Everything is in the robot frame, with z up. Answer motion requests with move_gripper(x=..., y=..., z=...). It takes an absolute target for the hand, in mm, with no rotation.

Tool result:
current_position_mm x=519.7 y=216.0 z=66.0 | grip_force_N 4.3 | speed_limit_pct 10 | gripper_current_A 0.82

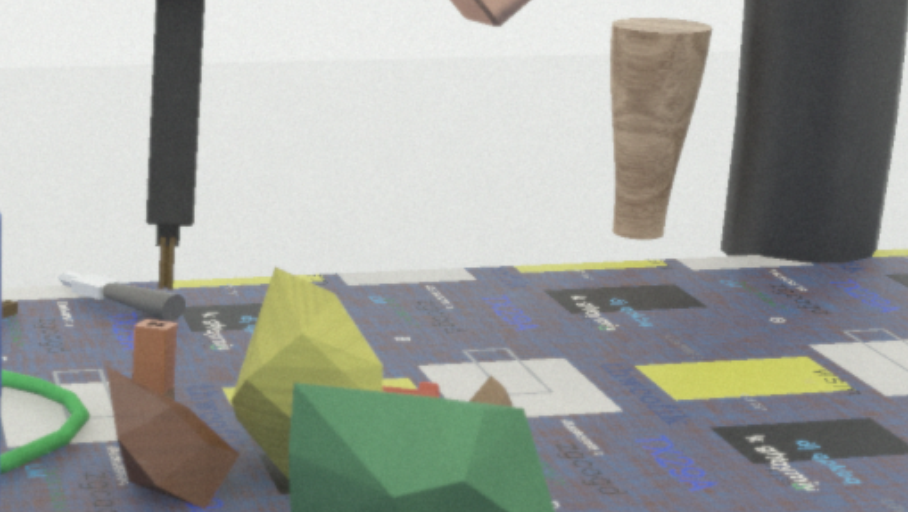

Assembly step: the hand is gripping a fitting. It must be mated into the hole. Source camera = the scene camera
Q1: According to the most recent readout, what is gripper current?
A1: 0.82 A
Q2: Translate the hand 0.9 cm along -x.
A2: move_gripper(x=510.7, y=216.0, z=66.0)
